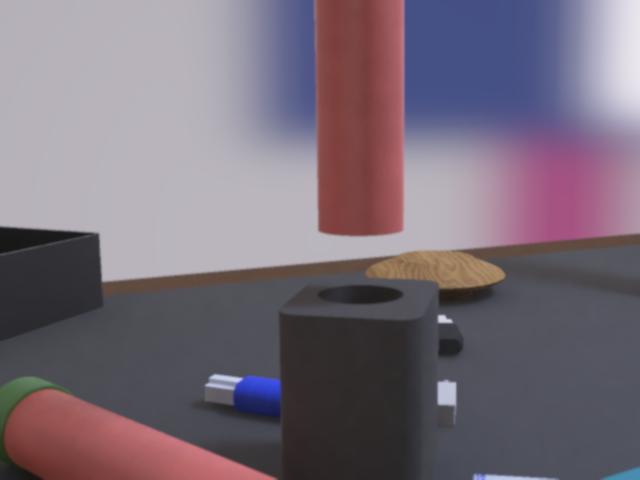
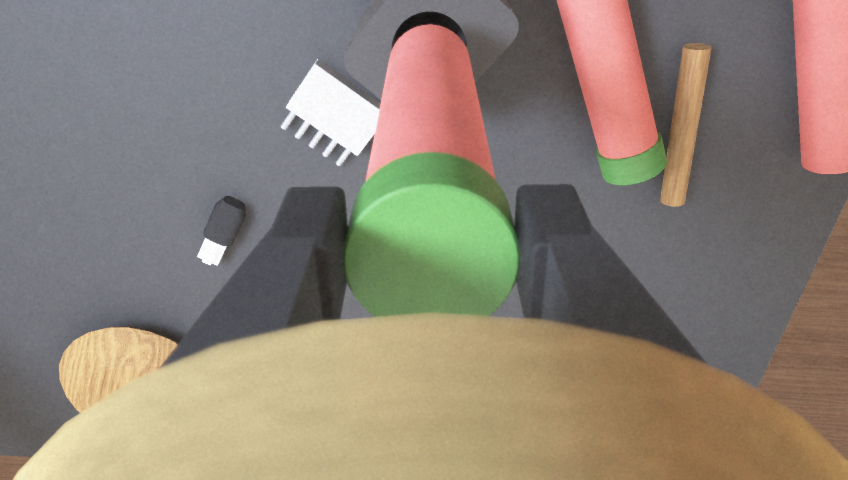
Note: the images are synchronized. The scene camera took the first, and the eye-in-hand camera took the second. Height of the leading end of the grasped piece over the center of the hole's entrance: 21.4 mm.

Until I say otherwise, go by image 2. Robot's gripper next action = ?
It's lined up and straight, so push it straight in.
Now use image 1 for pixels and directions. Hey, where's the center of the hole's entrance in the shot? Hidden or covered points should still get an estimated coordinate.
(360, 294)
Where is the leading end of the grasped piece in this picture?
(360, 229)
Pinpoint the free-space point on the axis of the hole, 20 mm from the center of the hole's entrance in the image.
(360, 233)
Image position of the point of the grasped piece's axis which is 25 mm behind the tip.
(360, 151)
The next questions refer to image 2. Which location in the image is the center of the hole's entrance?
(429, 51)
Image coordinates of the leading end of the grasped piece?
(429, 66)
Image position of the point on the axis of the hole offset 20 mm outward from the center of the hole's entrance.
(429, 66)
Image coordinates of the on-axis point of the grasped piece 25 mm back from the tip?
(429, 89)
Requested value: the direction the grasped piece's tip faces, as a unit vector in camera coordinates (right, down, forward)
[0.00, -0.51, 0.86]
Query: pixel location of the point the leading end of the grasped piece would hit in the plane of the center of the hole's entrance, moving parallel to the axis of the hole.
(429, 50)
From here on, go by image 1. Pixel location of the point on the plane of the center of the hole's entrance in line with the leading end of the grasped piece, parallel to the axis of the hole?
(361, 294)
